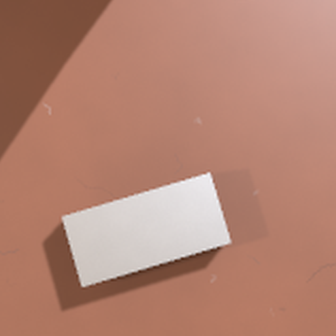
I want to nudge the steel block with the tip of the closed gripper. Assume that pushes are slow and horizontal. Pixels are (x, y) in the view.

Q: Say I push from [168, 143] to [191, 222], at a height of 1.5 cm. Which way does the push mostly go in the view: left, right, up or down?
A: down

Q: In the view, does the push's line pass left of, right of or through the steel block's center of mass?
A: Right of it

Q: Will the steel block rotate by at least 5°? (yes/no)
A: yes
